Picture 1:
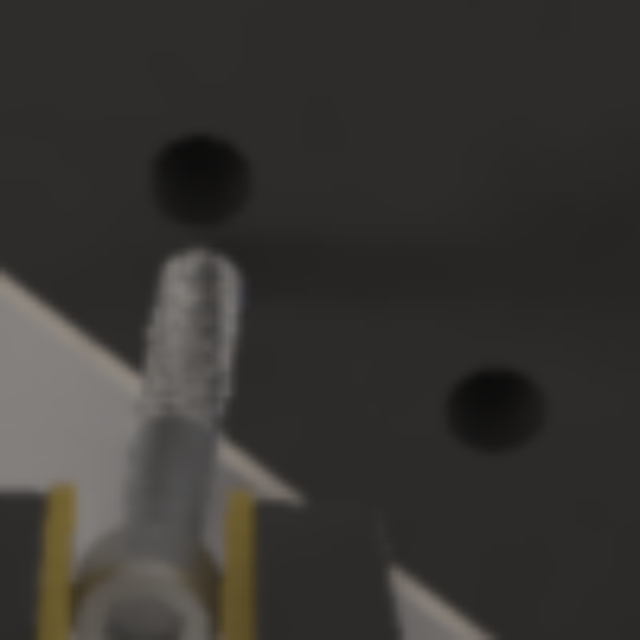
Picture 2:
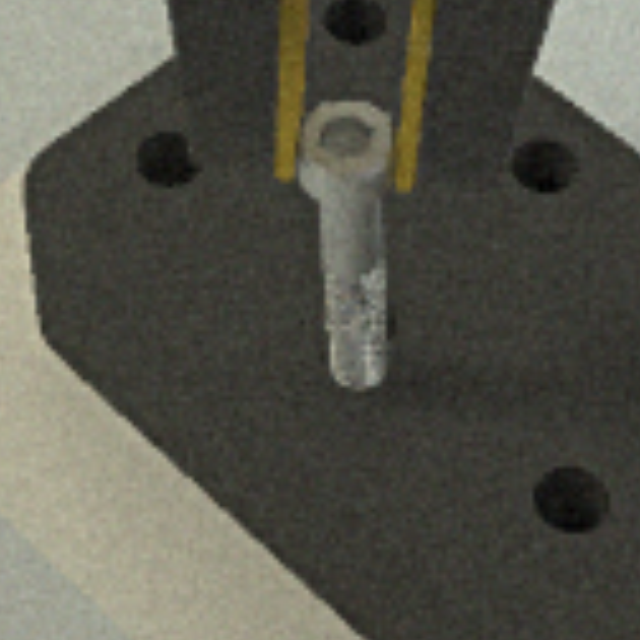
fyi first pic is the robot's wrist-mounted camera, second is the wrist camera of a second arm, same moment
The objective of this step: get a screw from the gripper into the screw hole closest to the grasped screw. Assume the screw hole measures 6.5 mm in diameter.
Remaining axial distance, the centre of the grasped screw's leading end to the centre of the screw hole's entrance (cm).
0.21 cm

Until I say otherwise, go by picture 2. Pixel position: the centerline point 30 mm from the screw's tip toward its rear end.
(347, 154)

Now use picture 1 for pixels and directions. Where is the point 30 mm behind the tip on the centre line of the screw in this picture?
(147, 600)

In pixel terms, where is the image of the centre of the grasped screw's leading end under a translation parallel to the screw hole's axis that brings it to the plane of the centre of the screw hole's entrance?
(201, 265)

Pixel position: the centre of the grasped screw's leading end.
(200, 284)

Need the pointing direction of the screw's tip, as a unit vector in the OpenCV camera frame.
[0.09, -0.42, 0.90]

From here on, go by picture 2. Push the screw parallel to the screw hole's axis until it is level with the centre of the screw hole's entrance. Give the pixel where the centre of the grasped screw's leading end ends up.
(358, 378)

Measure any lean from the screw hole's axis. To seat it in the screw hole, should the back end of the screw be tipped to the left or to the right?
right

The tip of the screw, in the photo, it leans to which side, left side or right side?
right

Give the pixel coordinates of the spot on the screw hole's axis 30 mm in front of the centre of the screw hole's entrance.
(380, 111)

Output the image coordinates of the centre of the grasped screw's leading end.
(359, 365)

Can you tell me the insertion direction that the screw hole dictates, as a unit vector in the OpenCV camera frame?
[-0.07, 0.61, 0.79]

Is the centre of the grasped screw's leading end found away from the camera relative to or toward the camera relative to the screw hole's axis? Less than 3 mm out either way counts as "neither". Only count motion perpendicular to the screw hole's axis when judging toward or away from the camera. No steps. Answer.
Toward

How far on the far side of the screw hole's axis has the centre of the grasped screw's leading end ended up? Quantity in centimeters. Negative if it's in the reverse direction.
-0.59

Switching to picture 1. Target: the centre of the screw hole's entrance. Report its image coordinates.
(200, 181)

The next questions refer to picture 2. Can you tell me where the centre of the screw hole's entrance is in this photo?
(360, 320)

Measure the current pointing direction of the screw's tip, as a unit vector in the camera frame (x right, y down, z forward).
[0.01, 0.61, 0.79]

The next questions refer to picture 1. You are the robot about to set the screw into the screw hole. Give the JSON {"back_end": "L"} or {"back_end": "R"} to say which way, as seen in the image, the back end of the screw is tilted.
{"back_end": "L"}

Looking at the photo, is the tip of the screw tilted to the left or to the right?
To the right.
